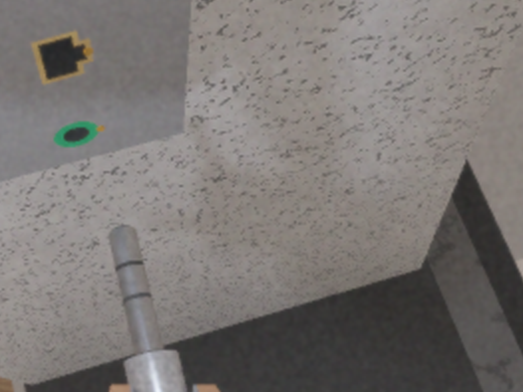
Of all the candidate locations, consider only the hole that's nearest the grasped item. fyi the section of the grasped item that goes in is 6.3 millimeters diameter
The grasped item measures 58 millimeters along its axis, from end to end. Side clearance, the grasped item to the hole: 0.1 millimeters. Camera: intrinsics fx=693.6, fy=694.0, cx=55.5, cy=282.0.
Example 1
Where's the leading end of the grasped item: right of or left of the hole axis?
Right
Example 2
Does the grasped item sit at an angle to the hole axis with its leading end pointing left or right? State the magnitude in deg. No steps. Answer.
Right, 2°
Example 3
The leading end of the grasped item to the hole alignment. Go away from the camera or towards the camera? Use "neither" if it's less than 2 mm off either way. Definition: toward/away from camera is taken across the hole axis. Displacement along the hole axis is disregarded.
Away
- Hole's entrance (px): (76, 134)
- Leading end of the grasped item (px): (121, 229)
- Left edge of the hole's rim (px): (63, 138)
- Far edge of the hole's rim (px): (78, 141)
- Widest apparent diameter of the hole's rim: 27 px
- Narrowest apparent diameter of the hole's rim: 14 px
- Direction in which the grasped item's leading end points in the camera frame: [-0.18, -0.93, 0.33]
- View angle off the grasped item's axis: 68°
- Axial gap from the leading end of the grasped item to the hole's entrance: 28 mm
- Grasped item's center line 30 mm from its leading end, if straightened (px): (155, 356)
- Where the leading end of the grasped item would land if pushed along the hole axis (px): (92, 122)
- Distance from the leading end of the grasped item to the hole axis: 6 mm
